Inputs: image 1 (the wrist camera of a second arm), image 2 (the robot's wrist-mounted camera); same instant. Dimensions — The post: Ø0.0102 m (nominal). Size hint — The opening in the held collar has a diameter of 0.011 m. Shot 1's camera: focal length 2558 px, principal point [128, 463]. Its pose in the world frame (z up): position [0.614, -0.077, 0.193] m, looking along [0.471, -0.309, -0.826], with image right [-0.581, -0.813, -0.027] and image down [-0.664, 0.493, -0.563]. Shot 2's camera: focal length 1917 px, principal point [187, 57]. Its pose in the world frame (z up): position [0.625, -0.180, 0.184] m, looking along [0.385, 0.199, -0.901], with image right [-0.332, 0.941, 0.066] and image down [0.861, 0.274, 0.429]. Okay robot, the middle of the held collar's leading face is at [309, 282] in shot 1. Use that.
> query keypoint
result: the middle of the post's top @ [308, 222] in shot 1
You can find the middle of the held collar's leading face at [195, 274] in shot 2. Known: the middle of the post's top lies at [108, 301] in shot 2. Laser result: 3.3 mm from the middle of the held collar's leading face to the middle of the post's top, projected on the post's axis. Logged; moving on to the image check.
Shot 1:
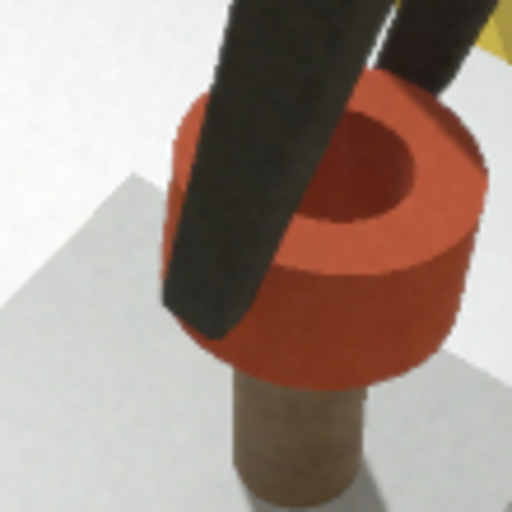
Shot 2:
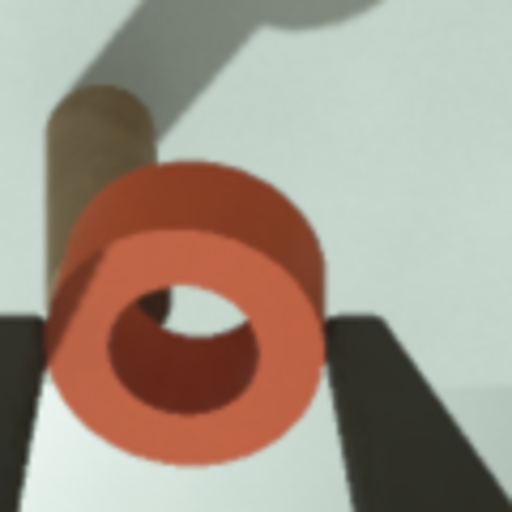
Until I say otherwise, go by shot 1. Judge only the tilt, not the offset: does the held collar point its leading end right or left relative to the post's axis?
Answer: Left
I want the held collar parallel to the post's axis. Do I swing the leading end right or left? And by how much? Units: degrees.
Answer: Right, 5 degrees
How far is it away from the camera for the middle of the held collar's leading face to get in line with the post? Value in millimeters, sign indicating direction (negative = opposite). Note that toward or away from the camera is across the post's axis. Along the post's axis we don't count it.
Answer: 7.9
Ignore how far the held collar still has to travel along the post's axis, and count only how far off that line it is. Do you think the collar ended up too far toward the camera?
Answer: Yes
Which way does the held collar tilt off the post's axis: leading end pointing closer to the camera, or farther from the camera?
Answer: Closer
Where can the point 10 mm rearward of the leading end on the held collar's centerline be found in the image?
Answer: [329, 170]
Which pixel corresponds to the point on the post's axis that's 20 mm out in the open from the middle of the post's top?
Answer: [317, 18]
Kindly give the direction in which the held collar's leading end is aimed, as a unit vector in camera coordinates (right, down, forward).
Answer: [-0.07, 0.66, 0.75]
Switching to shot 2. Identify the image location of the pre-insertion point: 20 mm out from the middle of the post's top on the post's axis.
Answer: [117, 457]
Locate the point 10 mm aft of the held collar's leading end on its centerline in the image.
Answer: [184, 346]
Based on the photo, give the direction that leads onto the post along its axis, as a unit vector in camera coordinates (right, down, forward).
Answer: [-0.07, -0.43, 0.90]
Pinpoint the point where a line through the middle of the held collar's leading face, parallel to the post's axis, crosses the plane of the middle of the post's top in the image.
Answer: [192, 252]
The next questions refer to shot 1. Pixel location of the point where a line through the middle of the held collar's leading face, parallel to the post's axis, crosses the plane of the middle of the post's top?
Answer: [308, 312]
